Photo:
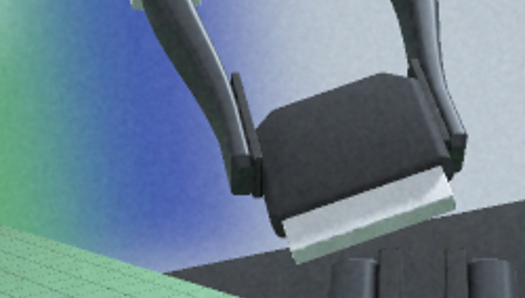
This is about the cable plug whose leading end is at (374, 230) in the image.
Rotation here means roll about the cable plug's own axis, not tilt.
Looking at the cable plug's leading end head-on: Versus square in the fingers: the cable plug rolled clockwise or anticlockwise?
Anticlockwise
